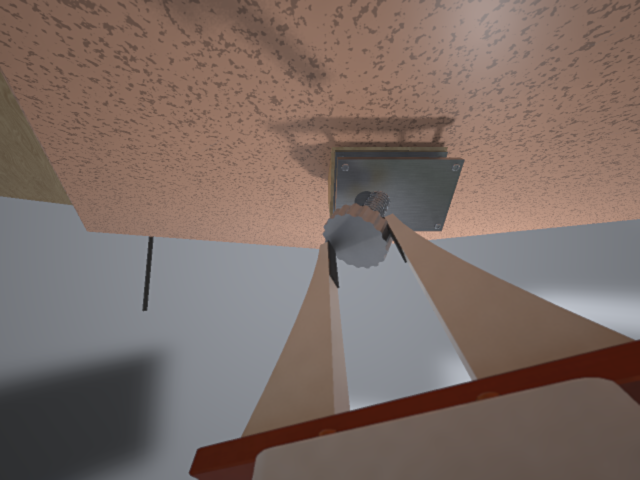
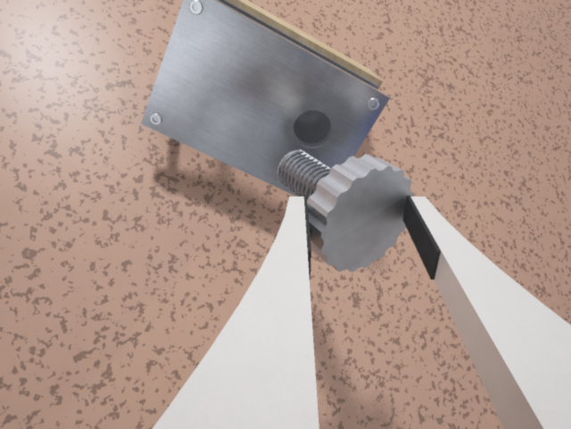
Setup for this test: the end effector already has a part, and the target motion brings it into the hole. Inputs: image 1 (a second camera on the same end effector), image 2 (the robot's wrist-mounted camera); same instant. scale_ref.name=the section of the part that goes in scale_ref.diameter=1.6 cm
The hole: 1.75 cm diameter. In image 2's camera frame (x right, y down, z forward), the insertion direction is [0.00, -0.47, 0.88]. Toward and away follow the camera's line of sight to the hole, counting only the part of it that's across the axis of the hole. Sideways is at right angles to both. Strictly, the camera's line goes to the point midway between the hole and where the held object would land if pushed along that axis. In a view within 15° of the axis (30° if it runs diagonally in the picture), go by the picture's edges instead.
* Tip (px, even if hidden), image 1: x=379, y=200
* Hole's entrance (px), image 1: x=365, y=201
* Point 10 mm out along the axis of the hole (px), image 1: x=367, y=206
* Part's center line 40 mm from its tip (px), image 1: x=357, y=235
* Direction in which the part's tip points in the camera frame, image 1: [0.47, -0.61, 0.64]
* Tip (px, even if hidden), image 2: x=293, y=167
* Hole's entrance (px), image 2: x=312, y=129
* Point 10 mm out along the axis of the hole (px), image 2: x=313, y=136
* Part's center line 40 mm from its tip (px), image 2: x=355, y=212
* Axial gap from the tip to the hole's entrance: 25.4 mm
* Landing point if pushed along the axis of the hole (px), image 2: x=293, y=147
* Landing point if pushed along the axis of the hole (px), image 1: x=371, y=187
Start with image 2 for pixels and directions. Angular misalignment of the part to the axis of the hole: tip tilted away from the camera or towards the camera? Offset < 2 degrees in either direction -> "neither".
Towards
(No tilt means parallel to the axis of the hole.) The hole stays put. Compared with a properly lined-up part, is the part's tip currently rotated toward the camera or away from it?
The tip is rotated 7.5° toward the camera.
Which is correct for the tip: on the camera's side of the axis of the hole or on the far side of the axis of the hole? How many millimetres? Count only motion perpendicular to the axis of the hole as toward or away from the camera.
Far side, 7.3 mm
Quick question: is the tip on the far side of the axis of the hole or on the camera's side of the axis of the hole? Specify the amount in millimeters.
Far side, 7.3 mm
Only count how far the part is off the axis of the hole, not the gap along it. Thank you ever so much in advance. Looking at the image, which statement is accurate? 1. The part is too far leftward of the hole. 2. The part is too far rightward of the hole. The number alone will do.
1
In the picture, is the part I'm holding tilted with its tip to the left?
Yes
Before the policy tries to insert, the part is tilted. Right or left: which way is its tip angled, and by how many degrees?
Left, 30.3 degrees
